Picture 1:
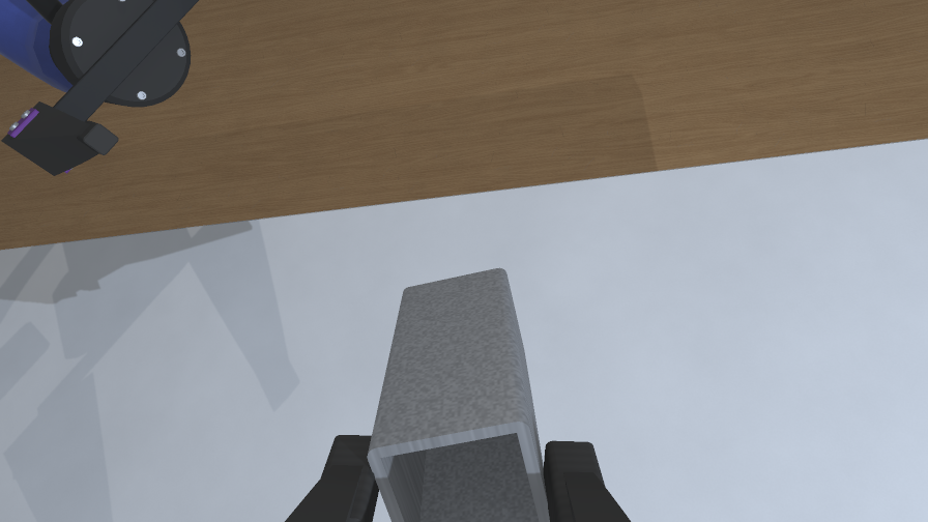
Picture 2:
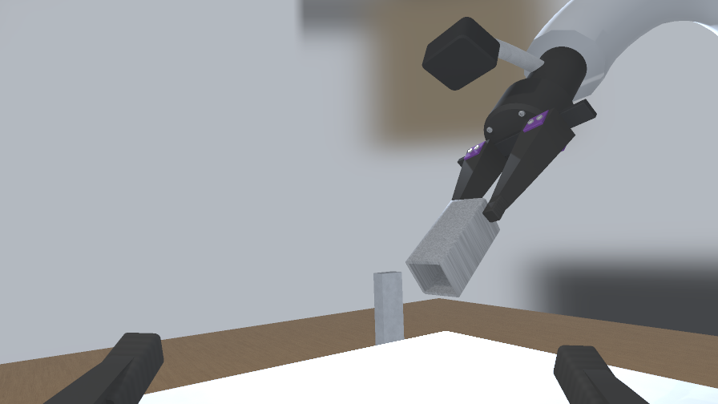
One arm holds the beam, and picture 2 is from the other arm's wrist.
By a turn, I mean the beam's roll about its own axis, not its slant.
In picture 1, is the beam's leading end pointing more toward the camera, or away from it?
away

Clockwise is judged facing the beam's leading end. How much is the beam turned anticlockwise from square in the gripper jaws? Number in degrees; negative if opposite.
-14.6
